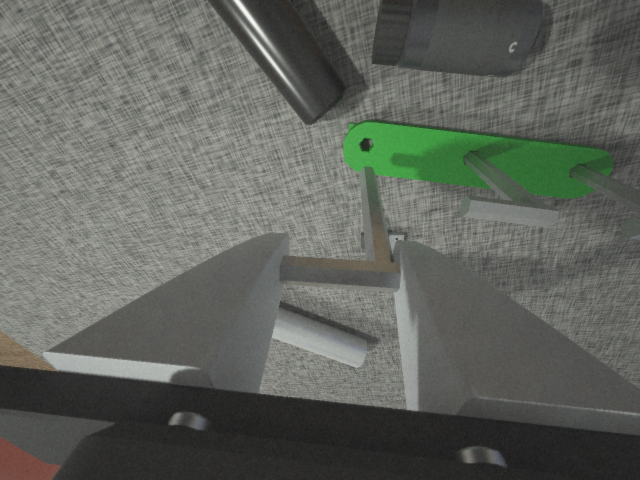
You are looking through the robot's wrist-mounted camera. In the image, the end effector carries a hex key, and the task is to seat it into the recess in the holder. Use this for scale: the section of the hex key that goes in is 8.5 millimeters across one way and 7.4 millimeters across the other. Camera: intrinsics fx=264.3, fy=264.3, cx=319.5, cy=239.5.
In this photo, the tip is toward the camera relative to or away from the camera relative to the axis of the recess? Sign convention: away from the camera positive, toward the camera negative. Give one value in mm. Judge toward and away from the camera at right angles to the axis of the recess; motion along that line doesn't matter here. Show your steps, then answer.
Tip at (367, 173), recess at (367, 145)
Gap along the axis ≈ 31.0 mm
Pushed straight in, it lands at (365, 155)
Its miss has a component of 9.6 px away from the camera
Scale that way ≈ 1.61 px/mm
Offset = 9.6 / 1.61 = 6.0 mm
Answer: +6.0
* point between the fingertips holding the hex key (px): (340, 247)
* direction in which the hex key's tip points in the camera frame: [0.10, -0.57, 0.82]
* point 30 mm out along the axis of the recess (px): (369, 160)
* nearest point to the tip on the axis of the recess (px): (369, 161)
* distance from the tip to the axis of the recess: 6.3 mm
